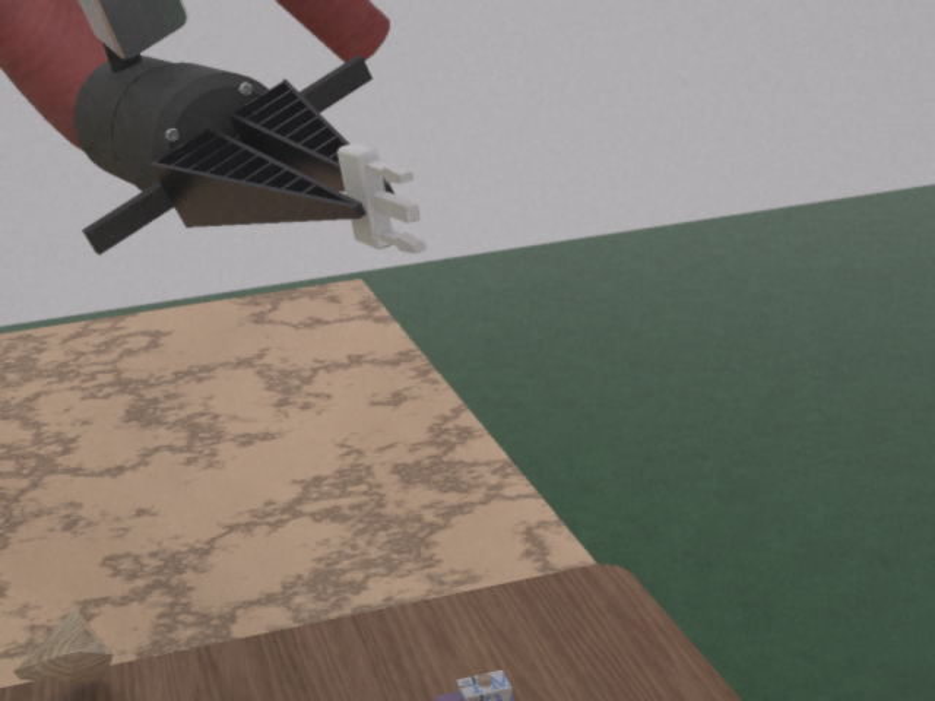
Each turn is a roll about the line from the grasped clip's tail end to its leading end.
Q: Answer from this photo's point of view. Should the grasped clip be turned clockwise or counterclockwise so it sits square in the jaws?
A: Counterclockwise

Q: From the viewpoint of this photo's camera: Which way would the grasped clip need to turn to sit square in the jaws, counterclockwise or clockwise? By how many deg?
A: 15.9° counterclockwise

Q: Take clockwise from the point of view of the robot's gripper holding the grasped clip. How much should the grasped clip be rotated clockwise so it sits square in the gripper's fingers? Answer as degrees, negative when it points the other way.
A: 15.9
